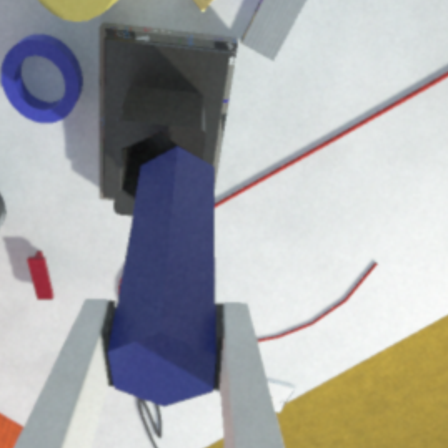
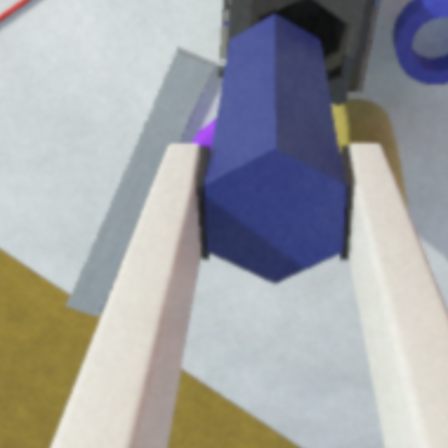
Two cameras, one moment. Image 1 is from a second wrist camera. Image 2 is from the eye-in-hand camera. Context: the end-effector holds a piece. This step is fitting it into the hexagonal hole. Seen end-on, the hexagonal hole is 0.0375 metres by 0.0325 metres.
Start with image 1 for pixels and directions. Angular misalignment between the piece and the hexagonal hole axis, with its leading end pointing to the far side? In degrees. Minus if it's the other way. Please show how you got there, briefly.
Leading end at x=177, y=185
50 mm back along its center line: x=172, y=257
If it were straight, that would be at x=173, y=243
The difference has a component of 14.2 px to the far side
At about 2.35 px/mm, that's 14.2 / 2.35 = 6.0 mm
Its tail end leans asin(6.0 / 50) = 7° that way, so its leading end points to the near side
So: -7
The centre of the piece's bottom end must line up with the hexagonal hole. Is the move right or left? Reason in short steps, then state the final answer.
Leading end at x=177, y=185, hexagonal hole at x=157, y=174
Gap along the axis ≈ 13.3 mm
Pushed straight in, it lands at x=178, y=173
Its miss has a component of 21.3 px right
Scale that way ≈ 2.19 px/mm
Offset = 21.3 / 2.19 = 9.7 mm
So: left
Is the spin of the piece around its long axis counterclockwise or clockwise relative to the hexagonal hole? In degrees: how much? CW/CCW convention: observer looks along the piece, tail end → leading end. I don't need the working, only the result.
counterclockwise, 6°
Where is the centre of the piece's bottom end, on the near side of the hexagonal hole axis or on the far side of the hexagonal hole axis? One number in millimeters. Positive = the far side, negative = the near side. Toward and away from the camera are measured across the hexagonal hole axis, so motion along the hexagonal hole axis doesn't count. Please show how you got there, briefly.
Image 1: leading end at x=177, y=185, hexagonal hole at x=157, y=174
Image 2: leading end at x=274, y=65, hexagonal hole at x=302, y=47
Let g be the gap along the axis, d the offset away from image 1's camera, and s the offset to the right in image 1
s ≈ 9.7 mm
In image 1 it looks 3.0 mm out along the axis: 0.39 g + 0.92 d - 0.05 s = 3.0
In image 2 it looks 5.7 mm out along the axis: 0.42 g - 0.89 d - 0.16 s = 5.7
Solving: g = 13.3 mm, d = -1.9 mm
So: -1.9
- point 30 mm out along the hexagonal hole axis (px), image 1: x=153, y=204
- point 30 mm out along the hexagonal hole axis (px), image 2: x=303, y=85
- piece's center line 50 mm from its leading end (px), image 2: x=274, y=121
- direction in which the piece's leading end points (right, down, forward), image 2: [0.00, -0.50, 0.87]
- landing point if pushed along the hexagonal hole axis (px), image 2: x=275, y=49
